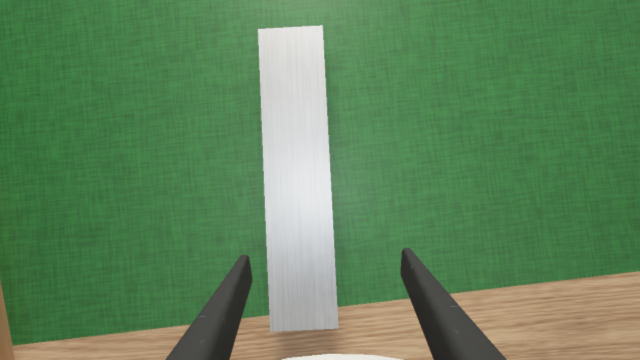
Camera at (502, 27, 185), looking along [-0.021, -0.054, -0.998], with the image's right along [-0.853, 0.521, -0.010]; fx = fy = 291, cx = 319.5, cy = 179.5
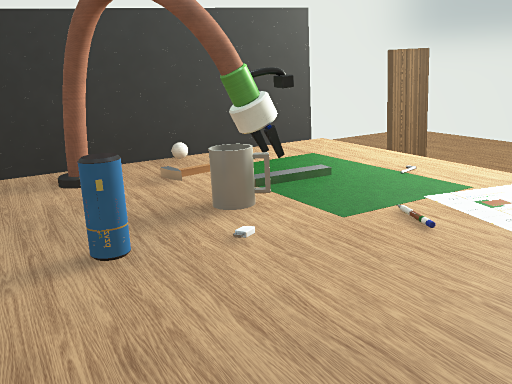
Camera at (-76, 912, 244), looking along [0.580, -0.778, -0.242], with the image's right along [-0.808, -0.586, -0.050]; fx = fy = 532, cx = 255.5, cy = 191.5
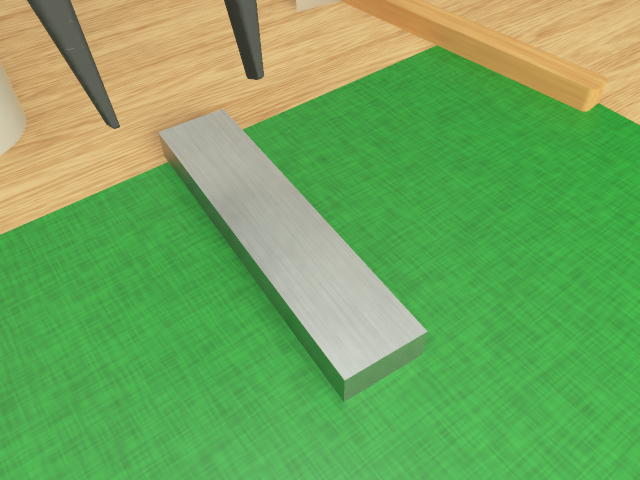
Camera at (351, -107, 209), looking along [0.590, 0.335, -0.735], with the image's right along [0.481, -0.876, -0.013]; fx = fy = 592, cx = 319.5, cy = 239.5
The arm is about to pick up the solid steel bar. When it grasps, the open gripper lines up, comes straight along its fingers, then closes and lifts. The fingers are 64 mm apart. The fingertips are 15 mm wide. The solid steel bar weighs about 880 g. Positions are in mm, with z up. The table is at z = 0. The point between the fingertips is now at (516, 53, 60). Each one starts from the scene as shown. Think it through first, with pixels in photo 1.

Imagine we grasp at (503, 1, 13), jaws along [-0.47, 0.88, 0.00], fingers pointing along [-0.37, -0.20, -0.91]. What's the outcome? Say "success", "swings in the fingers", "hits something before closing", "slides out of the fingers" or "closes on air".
Open fingertips: (252, 131) and (344, 186)
Their height above the table: 13 mm
Way in: clear.
The fingers overlap it by 7 mm from their tips.
They meet a corner or a slope.
That's too steep for friction to hold.
Answer: slides out of the fingers

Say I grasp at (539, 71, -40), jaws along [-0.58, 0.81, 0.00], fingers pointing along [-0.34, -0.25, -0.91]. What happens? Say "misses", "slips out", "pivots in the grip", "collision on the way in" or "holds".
Open fingertips: (273, 254) and (350, 288)
Their height above the table: -40 mm
Way in: a finger hits the table at (343, 347).
Answer: collision on the way in
